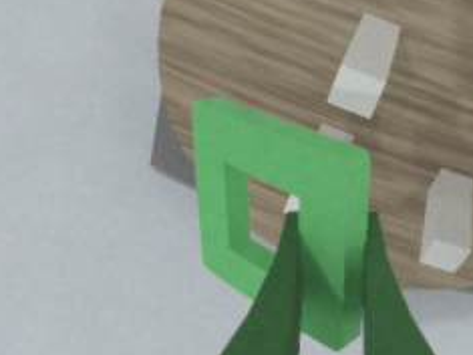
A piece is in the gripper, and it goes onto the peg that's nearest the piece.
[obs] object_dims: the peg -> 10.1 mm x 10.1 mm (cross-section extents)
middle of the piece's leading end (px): (283, 215)
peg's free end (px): (355, 92)
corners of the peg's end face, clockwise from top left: (341, 64), (386, 82), (369, 118), (326, 101)
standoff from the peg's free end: 43.2 mm
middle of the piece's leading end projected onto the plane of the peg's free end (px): (344, 76)
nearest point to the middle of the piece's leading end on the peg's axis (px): (300, 236)

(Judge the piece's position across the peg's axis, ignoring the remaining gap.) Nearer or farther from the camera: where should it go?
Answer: farther

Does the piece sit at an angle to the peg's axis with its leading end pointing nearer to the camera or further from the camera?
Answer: further

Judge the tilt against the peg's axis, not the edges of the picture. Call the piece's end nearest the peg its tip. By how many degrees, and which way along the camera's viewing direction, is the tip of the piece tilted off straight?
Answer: 2.7° away from the camera

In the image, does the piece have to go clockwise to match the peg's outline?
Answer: Yes.

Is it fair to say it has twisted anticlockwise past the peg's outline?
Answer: Yes

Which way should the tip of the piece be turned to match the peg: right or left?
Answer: Left

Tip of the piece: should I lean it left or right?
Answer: Left.
